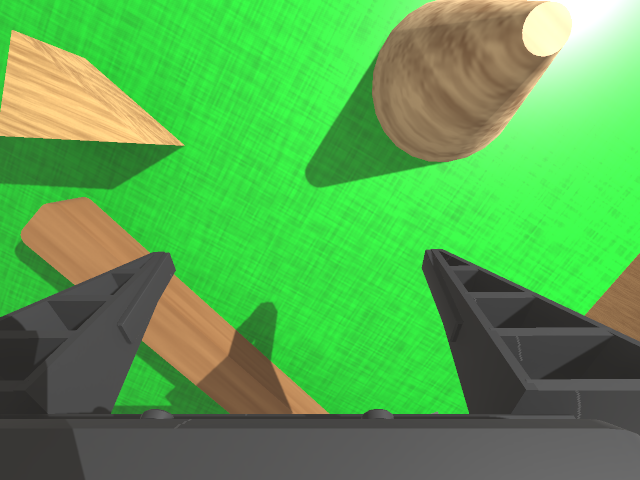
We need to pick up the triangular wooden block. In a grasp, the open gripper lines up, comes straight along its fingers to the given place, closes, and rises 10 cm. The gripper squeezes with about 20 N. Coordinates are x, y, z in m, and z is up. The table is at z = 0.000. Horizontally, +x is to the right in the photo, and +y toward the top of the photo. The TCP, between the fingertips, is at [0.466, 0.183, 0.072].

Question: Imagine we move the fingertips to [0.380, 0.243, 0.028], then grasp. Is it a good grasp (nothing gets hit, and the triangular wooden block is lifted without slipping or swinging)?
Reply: No
